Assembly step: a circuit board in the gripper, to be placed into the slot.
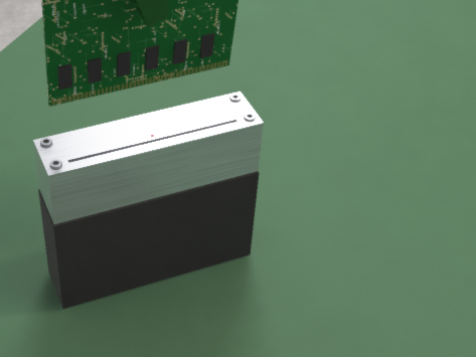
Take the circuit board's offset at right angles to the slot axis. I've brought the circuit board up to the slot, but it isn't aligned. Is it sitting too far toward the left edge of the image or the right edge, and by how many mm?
The left edge, 6.5 mm

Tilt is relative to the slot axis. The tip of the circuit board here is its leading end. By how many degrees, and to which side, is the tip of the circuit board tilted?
3° to the left

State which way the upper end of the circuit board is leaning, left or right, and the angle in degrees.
Right, 3 degrees

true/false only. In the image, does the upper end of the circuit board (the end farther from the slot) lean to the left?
false

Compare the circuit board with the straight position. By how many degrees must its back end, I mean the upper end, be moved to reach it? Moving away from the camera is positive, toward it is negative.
+6°

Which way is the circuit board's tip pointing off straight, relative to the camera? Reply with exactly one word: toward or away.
away

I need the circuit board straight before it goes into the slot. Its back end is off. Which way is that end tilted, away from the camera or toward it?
Toward the camera.

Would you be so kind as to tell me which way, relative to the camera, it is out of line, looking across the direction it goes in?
Toward the camera

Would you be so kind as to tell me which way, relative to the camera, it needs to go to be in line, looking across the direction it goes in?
Away from the camera
